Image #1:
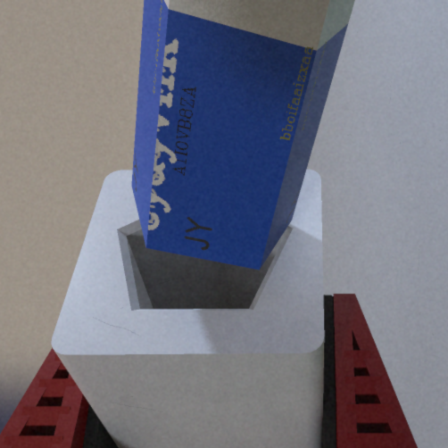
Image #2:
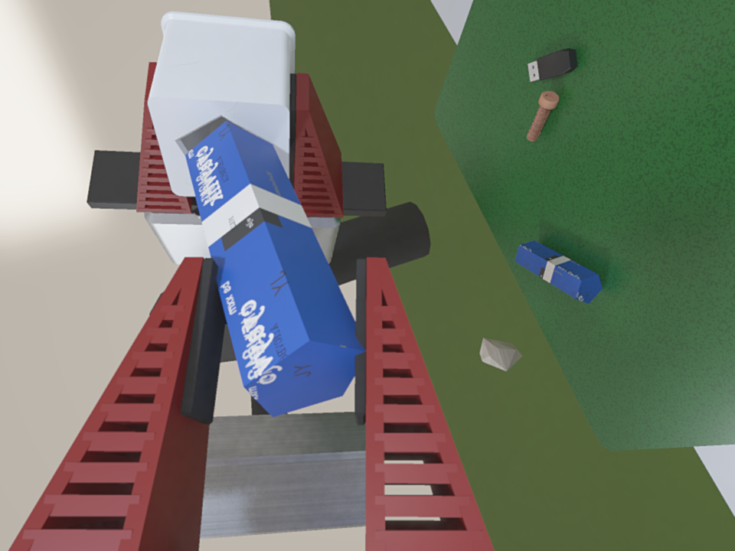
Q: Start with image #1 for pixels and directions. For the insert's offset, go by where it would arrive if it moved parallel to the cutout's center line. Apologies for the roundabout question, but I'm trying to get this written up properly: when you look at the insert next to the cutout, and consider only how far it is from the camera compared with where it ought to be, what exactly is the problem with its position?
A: It's too far from the camera

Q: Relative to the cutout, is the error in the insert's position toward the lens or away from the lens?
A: Away from the lens

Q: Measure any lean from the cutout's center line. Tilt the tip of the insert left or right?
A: Right

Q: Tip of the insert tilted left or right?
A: Left

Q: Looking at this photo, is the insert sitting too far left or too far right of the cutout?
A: It's sitting too far right.

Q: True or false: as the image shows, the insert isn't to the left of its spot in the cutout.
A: True

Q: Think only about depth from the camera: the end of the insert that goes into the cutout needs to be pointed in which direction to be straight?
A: Away from the camera

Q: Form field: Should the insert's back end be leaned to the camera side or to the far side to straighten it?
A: The back end should be leaned 6.9° to the camera side.
